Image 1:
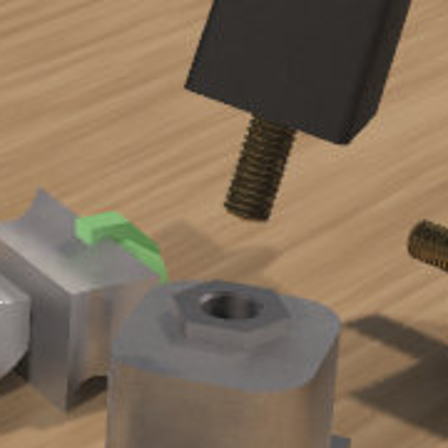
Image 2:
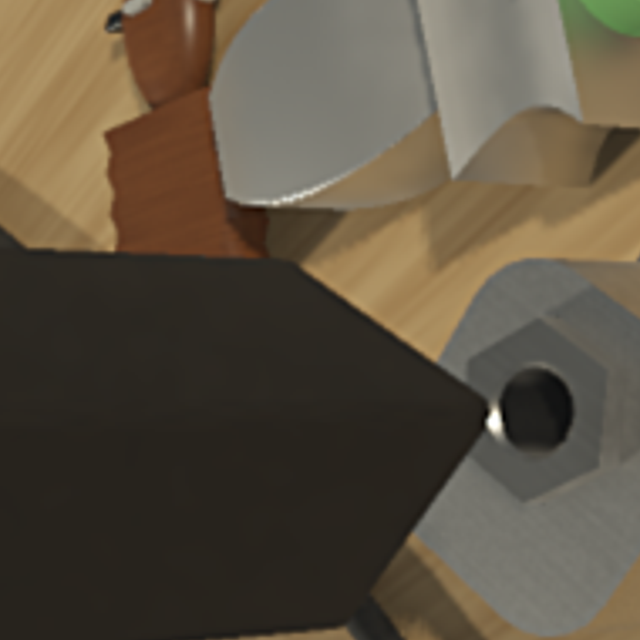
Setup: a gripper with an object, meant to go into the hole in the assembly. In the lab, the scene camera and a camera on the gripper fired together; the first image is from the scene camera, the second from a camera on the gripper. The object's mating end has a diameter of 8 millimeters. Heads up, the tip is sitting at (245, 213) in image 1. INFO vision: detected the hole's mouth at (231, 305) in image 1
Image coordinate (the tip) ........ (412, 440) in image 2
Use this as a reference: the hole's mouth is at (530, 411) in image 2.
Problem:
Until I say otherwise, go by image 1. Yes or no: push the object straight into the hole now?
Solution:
No. Tilt the object's tail end 13° to the left and 6° toward the viewer, pivoting on its tip. Shift the object 1.2 mm to the left and 2.6 mm away from the viewer. Then slide it straight in.

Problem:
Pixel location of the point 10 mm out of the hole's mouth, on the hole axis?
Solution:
(235, 249)

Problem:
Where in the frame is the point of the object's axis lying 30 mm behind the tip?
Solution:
(301, 39)

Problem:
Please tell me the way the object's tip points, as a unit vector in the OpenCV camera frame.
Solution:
[-0.27, 0.91, 0.32]

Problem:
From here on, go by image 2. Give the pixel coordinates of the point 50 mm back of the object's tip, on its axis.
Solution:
(113, 447)

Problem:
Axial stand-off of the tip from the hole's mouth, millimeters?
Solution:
17.6 mm

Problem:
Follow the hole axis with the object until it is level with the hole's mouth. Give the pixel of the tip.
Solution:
(531, 437)

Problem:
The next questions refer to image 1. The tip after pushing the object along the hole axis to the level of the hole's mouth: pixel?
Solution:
(237, 312)
